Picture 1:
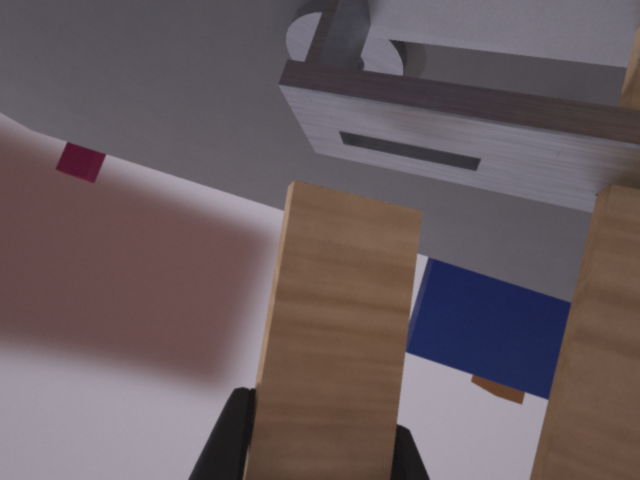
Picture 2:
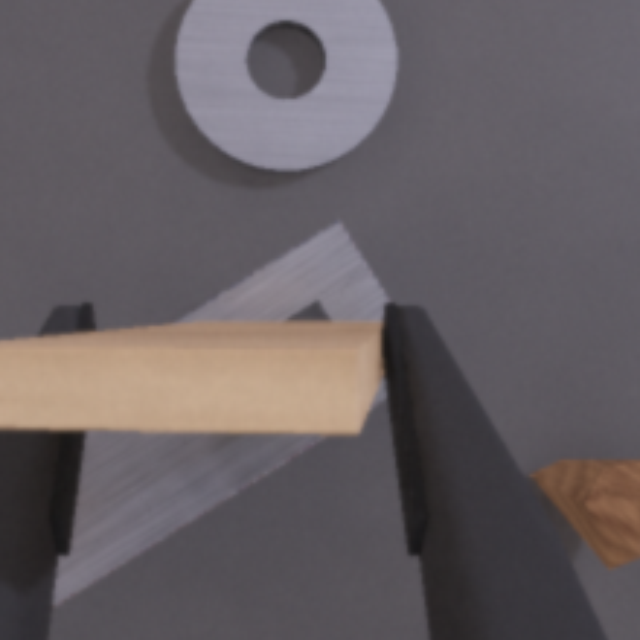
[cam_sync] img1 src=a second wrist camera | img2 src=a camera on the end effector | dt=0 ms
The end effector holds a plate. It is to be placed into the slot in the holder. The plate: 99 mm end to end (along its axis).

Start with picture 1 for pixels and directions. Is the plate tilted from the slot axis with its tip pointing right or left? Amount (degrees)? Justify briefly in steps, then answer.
Tip at x=356, y=198
50 mm back along its center line: x=324, y=421
If it were straight, that would be at x=287, y=413
The difference has a component of 38.3 px right
At about 4.66 px/mm, that's 38.3 / 4.66 = 8.2 mm
Its back end leans asin(8.2 / 50) = 9° that way, so its tip points left
So: 9° left
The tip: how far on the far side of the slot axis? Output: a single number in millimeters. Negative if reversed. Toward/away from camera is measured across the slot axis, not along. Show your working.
Tip at x=356, y=198, slot at x=406, y=150
Gap along the axis ≈ 13.9 mm
Pushed straight in, it lands at x=374, y=144
Its miss has a component of 2.5 px away from the camera
Scale that way ≈ 1.84 px/mm
Offset = 2.5 / 1.84 = 1.4 mm
So: 1.4
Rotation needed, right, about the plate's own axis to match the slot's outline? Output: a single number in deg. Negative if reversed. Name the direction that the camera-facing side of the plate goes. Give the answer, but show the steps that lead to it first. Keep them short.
Across its tip, its midline runs from x=291, y=182 to x=415, y=212
Matched to the slot, that would run from x=292, y=193 to x=426, y=204
So it's rolled about 32° right
So: -32
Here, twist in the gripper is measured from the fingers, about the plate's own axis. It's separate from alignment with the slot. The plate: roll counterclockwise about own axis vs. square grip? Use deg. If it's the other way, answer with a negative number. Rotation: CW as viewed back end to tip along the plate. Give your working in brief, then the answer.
Across its tip, its midline runs from x=291, y=182 to x=415, y=212
Square in the fingers, that would run from x=291, y=182 to x=415, y=212
So it's rolled about 0°
So: 0
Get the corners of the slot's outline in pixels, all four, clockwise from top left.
x=338, y=130, x=481, y=158, x=476, y=171, x=343, y=144
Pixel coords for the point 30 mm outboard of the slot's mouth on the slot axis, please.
x=368, y=274
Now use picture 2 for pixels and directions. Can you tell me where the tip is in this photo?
x=291, y=340
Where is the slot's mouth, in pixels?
x=250, y=364
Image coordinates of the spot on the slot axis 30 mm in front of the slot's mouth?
x=252, y=367
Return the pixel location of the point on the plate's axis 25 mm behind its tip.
x=271, y=346
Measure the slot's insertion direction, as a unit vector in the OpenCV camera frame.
[0.00, 0.03, 1.00]
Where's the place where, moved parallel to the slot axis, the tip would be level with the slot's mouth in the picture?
x=287, y=341
